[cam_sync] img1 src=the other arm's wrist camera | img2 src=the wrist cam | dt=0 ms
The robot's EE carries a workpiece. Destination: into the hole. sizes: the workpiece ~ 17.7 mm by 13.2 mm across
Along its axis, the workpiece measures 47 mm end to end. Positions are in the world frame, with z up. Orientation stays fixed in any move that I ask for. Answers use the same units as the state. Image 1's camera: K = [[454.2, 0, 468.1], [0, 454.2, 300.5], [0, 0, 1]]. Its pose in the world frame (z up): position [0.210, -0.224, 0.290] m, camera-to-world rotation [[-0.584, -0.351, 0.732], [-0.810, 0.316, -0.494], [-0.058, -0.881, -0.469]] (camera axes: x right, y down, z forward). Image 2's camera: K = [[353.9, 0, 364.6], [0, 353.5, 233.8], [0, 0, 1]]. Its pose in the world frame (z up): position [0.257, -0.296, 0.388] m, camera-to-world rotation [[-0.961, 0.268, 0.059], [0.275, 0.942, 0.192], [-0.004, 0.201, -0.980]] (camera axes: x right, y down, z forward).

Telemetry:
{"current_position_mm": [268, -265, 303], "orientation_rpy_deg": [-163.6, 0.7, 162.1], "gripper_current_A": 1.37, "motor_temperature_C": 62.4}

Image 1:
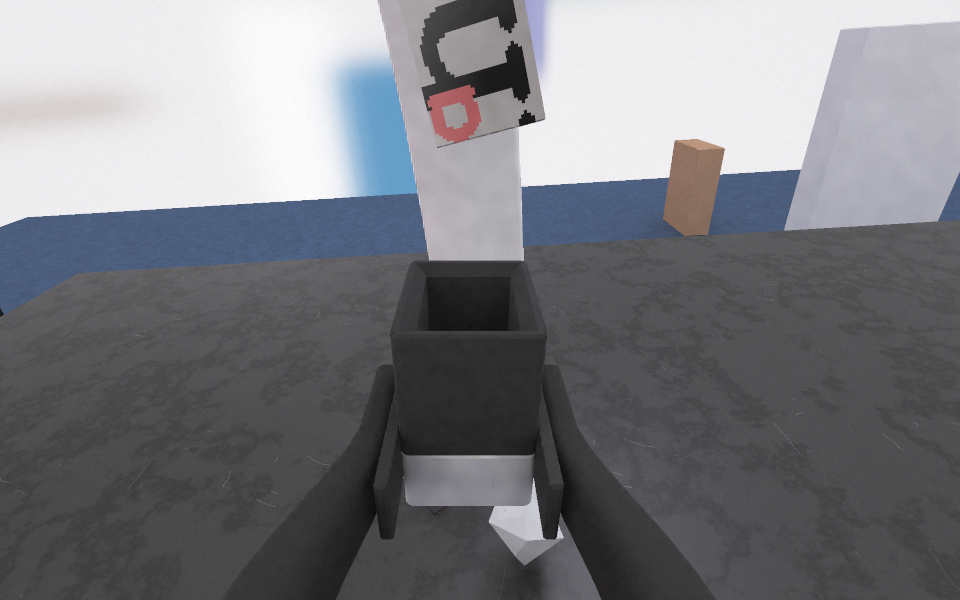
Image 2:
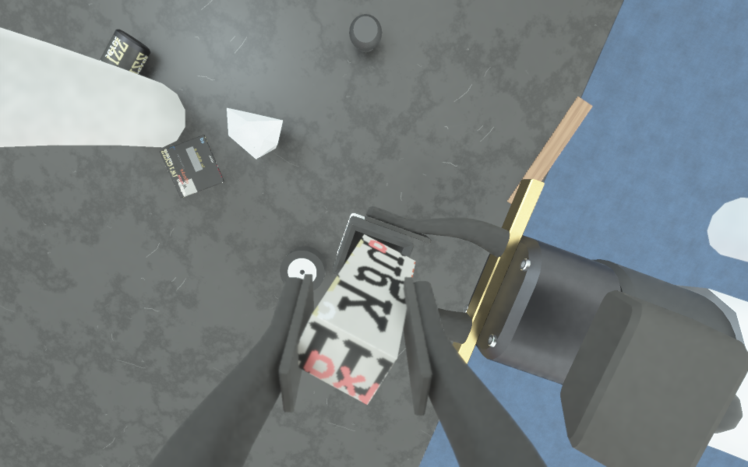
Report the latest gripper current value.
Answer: 1.37 A
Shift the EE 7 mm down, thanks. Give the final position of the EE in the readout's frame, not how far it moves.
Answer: [268, -265, 296]
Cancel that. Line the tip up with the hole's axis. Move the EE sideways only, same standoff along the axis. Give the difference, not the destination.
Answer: [2, 3, 0]
